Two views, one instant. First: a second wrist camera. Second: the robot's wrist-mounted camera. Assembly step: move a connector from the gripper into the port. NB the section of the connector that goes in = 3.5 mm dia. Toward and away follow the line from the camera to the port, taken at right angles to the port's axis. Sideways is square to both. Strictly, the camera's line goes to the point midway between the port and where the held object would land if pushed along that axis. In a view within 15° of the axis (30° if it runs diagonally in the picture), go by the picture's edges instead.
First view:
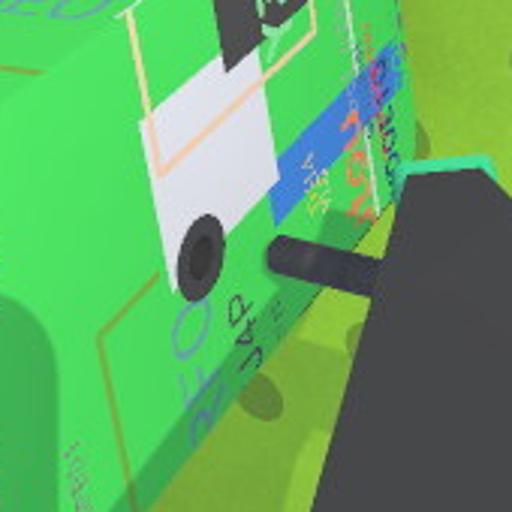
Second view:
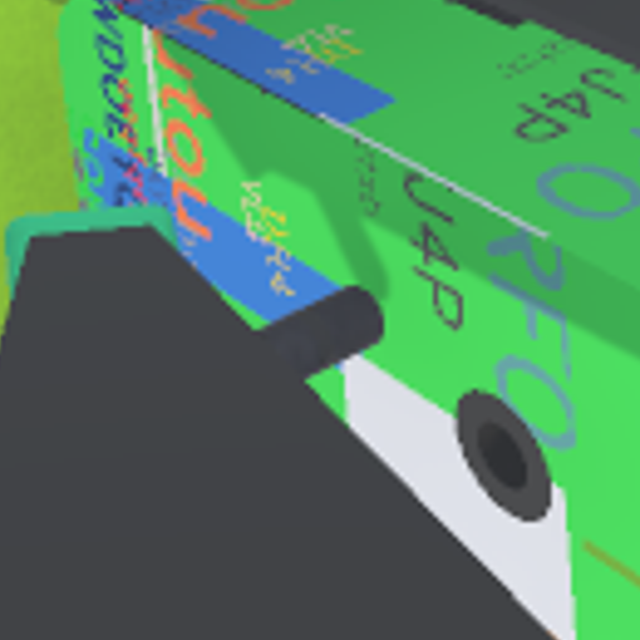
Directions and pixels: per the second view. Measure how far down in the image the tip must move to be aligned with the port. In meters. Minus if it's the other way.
0.0099

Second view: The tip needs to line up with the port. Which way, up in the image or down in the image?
Down

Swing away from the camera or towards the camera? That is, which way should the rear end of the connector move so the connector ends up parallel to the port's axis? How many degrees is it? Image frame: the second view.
3° away

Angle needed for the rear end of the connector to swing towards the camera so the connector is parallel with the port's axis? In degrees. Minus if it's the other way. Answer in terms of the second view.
-3

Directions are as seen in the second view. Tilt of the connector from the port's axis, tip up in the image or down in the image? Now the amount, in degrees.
1° down

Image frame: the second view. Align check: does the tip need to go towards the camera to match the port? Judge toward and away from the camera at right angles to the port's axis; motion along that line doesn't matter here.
Yes

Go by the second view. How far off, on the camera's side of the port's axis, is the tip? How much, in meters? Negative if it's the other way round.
-0.0030

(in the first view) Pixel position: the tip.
(272, 252)

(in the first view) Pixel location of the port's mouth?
(201, 257)

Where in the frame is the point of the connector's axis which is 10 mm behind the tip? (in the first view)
(367, 276)

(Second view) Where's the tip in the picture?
(369, 311)

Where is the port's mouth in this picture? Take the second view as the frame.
(502, 455)

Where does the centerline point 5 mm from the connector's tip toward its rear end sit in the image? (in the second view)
(303, 343)

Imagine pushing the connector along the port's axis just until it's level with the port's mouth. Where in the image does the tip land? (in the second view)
(384, 303)

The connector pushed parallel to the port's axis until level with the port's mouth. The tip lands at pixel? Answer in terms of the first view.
(262, 250)

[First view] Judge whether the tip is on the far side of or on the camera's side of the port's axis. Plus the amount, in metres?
0.0102 m to the far side

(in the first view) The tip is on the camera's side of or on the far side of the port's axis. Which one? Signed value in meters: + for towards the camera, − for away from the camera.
-0.0102
